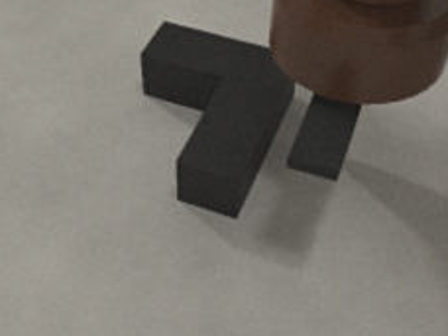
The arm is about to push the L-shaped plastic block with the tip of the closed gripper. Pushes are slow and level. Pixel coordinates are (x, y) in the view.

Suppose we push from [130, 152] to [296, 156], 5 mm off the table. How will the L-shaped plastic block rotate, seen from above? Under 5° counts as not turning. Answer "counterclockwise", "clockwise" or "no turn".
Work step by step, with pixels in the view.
In the view, it goes mostly right.
The center of mass is at [223, 105]. Projected to the push's height, it's at [223, 116].
The push's line passes below the center of mass.
Pushing right, below the center of mass, turns it counterclockwise.
Answer: counterclockwise
